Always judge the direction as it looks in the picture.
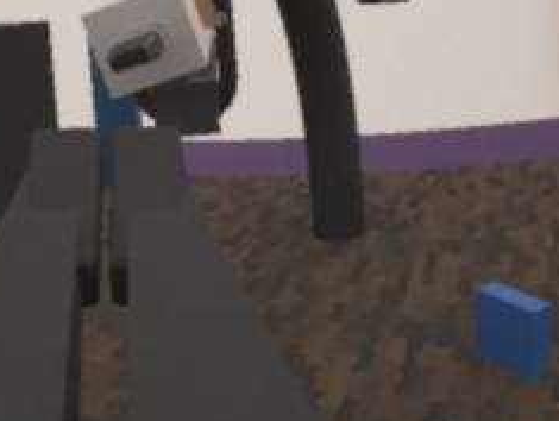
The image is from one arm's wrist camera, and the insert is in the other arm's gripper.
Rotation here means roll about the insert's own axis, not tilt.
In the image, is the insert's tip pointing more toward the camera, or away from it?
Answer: Toward
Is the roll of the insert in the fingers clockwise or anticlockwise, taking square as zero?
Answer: Anticlockwise
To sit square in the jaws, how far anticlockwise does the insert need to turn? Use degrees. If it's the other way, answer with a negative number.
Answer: -15.3
